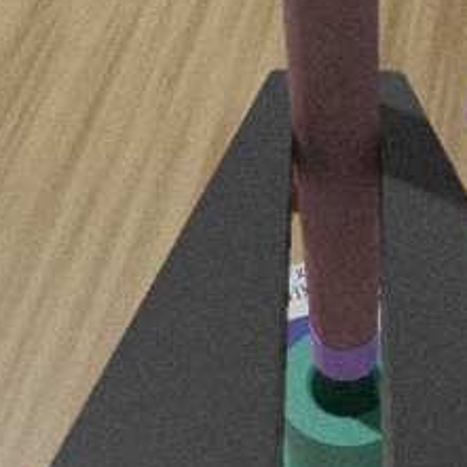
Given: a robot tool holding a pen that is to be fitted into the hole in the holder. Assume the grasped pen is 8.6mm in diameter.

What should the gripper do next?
It's lined up and straight, so guide it straight in.
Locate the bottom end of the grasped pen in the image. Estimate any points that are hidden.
[346, 355]
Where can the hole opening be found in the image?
[347, 383]
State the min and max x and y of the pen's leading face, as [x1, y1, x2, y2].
[320, 334, 371, 377]
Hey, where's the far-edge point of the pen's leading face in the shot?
[345, 334]
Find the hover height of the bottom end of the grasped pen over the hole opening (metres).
0.0080
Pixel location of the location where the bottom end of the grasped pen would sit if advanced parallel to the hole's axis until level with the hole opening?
[347, 383]
